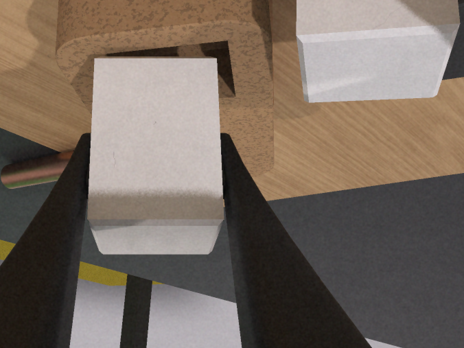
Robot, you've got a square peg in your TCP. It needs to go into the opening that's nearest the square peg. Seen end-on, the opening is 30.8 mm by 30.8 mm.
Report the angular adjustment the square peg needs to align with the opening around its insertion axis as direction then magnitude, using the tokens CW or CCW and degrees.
CCW 10.8
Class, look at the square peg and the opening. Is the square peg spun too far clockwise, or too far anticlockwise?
clockwise
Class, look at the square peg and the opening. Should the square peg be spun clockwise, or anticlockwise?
anticlockwise
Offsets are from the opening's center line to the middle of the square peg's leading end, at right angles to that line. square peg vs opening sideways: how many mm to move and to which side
5.4 mm, right
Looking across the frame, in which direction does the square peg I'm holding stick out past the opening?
To the left.
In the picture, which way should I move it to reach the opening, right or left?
right
